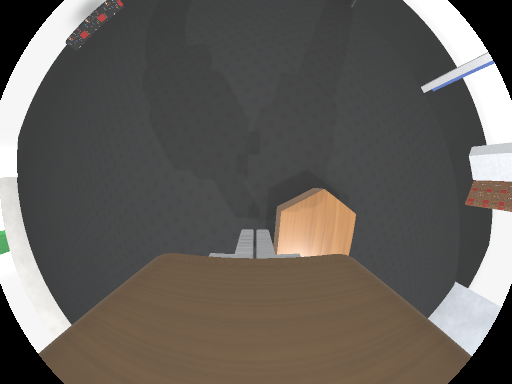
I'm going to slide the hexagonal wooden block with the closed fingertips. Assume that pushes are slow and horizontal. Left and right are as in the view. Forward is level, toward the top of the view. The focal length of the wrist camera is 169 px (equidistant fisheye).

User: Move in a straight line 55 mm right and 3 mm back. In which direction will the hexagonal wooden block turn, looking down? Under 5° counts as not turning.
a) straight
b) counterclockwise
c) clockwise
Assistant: a
